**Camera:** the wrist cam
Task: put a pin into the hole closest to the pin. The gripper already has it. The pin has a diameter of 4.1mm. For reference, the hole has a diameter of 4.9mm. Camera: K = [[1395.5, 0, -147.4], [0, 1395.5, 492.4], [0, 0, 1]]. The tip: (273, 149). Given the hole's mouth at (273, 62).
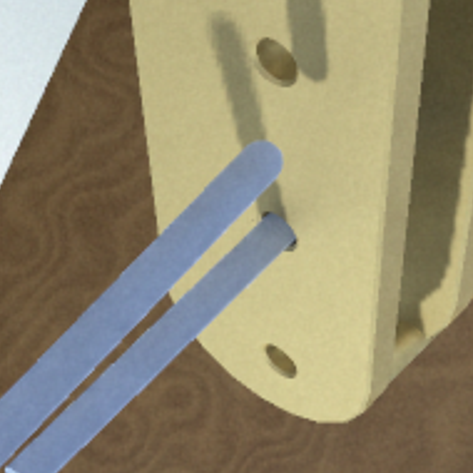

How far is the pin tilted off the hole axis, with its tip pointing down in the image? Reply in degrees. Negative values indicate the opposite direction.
-2
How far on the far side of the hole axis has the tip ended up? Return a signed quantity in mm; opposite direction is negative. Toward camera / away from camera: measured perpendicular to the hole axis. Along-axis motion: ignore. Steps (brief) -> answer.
Tip at (273, 149), hole at (273, 62)
Gap along the axis ≈ 6.4 mm
Pushed straight in, it lands at (318, 106)
Its miss has a component of 1.7 px toward the camera
Scale that way ≈ 6.34 px/mm
Offset = 1.7 / 6.34 = 0.3 mm
Answer: -0.3
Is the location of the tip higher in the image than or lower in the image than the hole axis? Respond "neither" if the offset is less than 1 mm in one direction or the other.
lower
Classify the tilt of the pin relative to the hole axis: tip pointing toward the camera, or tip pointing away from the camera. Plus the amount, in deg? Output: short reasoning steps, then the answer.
If it were straight, the pin would be seen about 59° from end-on
It's seen about 56° from end-on
Its tail end leans 59 - 56 = 3° toward the camera, so its tip points away from the camera
Answer: 3° away
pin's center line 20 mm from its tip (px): (137, 290)
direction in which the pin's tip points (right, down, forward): [0.68, -0.69, 0.23]
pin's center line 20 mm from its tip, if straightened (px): (128, 288)
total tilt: 4°
